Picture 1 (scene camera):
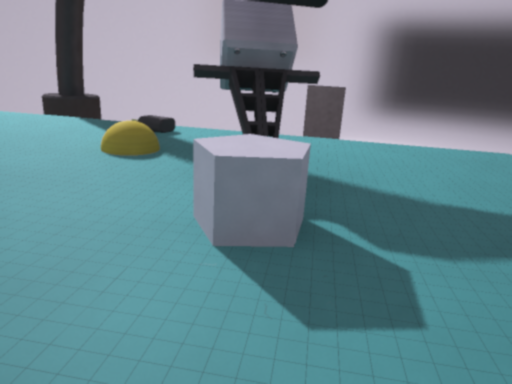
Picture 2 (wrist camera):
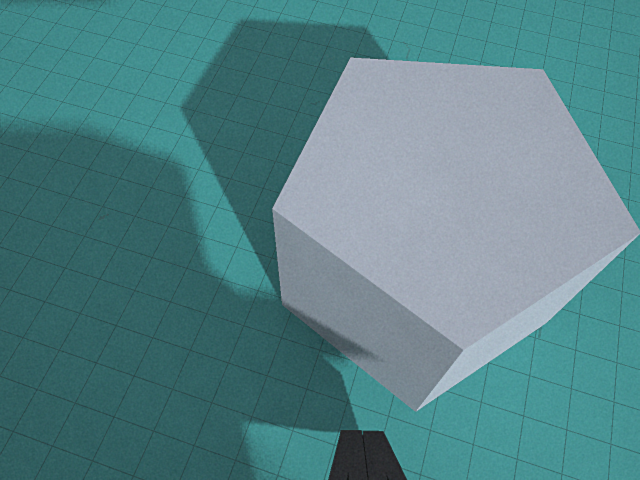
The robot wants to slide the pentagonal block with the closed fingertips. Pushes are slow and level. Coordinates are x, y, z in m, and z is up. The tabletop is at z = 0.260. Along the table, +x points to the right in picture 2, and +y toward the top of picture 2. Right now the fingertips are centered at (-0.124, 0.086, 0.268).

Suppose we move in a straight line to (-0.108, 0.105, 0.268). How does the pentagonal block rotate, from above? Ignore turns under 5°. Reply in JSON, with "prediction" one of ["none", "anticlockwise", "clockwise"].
{"prediction": "anticlockwise"}
